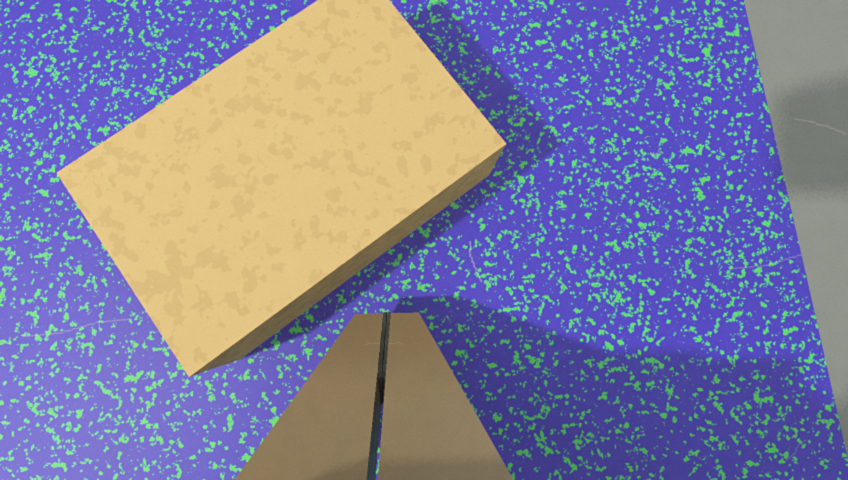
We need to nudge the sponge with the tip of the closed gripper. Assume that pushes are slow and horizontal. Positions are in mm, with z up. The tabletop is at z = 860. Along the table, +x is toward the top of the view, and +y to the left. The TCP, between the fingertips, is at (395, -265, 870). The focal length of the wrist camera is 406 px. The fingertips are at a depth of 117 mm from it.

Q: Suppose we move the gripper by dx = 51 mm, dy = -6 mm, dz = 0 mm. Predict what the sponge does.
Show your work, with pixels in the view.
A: The push goes from (388, 324) to (409, 156).
In the view, it goes mostly up.
The center of mass is at (298, 174). Projected to the push's height, it's at (302, 177).
The push's line passes right of the center of mass.
Pushing up, right of the center of mass, turns it counterclockwise.
Answer: It slides, and turns counterclockwise by about 25° (seen from above).

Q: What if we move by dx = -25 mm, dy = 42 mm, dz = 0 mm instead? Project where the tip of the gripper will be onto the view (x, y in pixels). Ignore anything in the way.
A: (238, 415)

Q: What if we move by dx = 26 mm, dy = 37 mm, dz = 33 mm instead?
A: (206, 212)
